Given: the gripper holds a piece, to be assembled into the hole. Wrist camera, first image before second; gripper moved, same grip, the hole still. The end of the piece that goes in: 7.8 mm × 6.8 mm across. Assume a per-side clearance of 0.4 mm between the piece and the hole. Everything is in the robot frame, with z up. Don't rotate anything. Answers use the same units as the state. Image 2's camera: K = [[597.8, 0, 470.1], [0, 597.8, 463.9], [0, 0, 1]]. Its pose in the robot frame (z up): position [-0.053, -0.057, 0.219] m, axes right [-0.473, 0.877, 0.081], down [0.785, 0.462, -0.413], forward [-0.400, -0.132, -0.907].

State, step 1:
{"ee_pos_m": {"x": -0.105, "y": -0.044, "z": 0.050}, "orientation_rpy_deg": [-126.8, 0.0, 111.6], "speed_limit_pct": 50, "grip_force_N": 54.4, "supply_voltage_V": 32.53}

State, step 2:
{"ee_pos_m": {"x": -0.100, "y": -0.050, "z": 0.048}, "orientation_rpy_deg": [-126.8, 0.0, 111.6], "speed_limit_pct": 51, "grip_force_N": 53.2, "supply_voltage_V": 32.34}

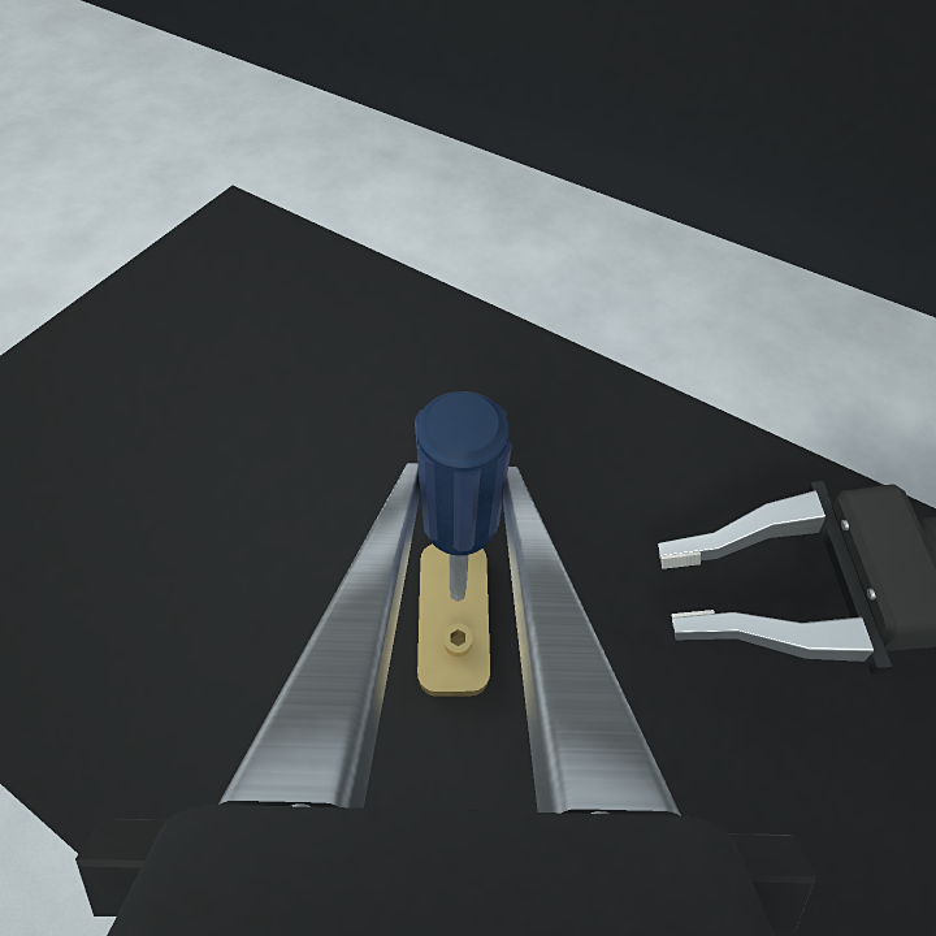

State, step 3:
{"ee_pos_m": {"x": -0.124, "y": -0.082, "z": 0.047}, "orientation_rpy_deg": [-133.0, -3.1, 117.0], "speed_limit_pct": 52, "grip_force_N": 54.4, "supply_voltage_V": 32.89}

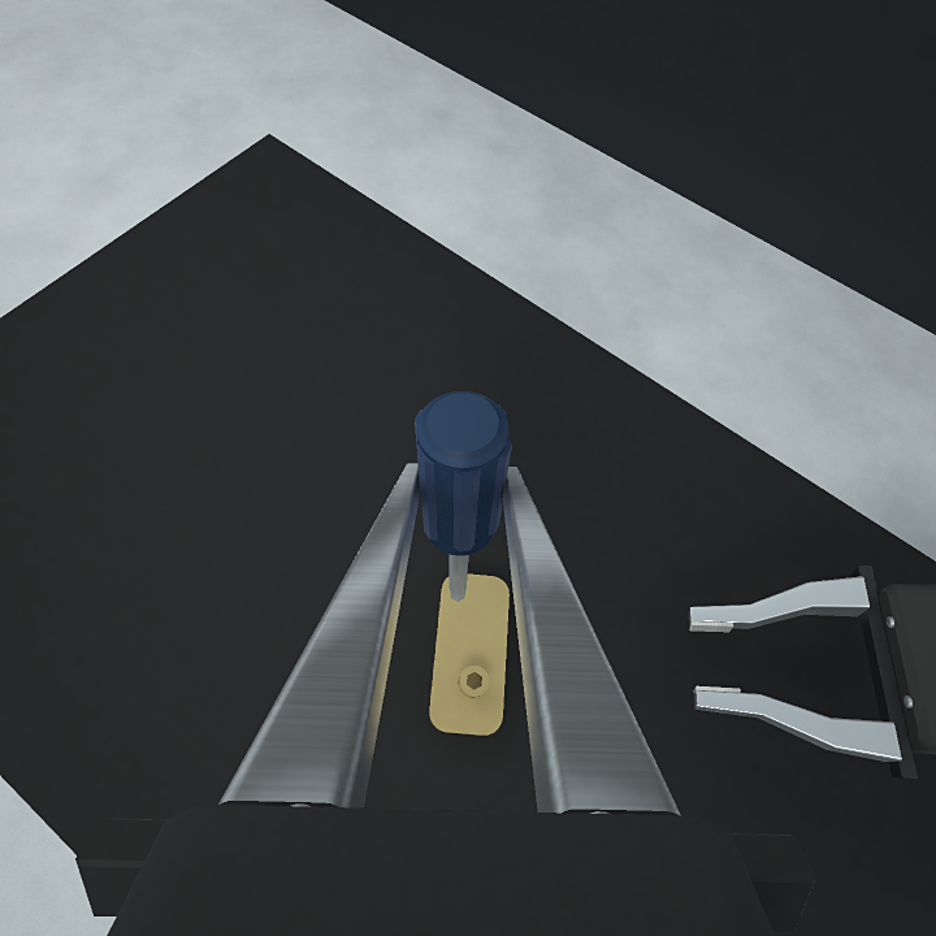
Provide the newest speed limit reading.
52%
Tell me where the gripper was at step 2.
{"x": -0.100, "y": -0.050, "z": 0.048}
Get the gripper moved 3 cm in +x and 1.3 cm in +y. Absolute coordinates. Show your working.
Now at {"x": -0.124, "y": -0.082, "z": 0.047}
Move by {"x": 0.030, "y": 0.013, "z": 0.000}
x: -0.124 + 0.030 = -0.094
y: -0.082 + 0.013 = -0.069
z: 0.047 + 0.000 = 0.047
So: {"x": -0.094, "y": -0.069, "z": 0.047}
